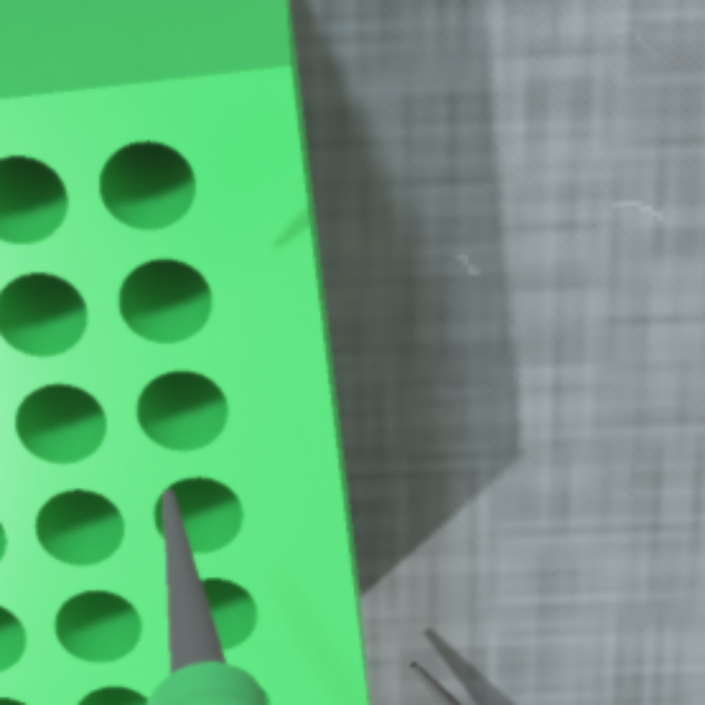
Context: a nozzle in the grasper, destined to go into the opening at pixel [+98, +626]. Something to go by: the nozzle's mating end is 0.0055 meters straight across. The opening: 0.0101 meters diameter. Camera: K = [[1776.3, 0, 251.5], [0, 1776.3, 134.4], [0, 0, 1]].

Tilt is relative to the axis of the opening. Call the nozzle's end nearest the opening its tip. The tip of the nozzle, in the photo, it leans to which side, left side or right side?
left
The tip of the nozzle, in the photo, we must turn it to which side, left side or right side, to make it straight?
right
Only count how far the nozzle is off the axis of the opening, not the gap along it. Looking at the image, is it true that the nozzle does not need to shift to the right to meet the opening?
Yes
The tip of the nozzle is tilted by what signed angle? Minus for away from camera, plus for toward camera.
+3°
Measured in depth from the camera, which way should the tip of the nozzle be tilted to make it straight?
Away from the camera
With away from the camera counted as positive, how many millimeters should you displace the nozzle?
33.5 mm
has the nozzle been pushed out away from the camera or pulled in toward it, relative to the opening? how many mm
pulled in toward the camera, 33.5 mm
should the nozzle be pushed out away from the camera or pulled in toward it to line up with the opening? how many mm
pushed out away from the camera, 33.5 mm
